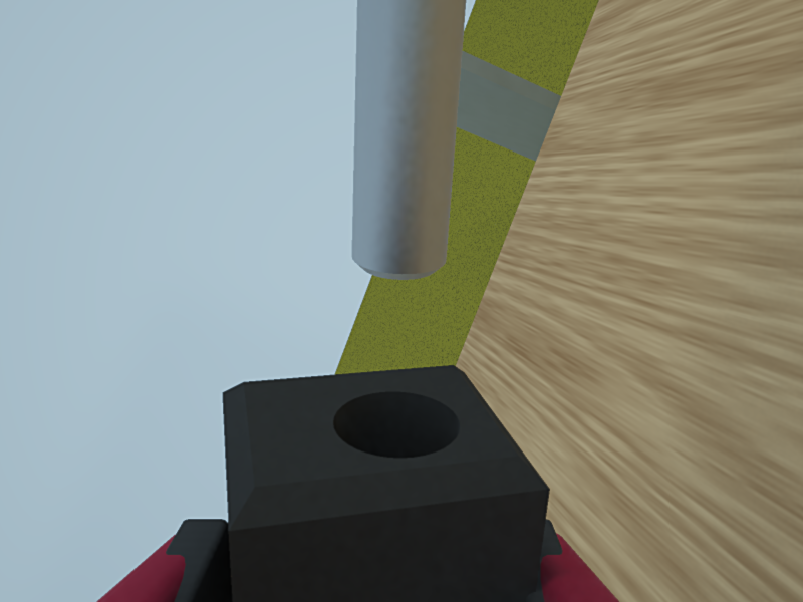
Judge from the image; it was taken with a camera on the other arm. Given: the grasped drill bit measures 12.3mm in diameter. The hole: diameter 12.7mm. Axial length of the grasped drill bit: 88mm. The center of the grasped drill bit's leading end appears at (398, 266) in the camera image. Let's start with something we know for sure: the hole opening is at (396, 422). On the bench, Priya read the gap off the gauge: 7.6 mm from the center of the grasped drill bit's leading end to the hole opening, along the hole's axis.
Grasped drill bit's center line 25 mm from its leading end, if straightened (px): (406, 65)
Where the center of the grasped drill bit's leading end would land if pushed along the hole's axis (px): (396, 319)
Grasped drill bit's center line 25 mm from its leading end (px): (408, 66)
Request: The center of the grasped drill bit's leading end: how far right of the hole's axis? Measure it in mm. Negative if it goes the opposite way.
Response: -0.5
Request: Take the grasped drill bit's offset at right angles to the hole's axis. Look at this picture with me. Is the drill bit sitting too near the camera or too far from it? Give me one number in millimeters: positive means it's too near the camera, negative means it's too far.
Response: -26.6 mm
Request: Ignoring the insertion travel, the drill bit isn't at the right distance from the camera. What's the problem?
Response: It's too far from the camera.
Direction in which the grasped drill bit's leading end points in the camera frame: [-0.05, 0.92, 0.39]
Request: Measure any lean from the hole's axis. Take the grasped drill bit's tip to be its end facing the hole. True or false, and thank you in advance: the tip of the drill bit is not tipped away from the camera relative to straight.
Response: False
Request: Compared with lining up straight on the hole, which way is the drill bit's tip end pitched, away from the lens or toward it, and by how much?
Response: Away from the lens, 2°
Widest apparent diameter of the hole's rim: 127 px
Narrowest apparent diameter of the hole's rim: 66 px
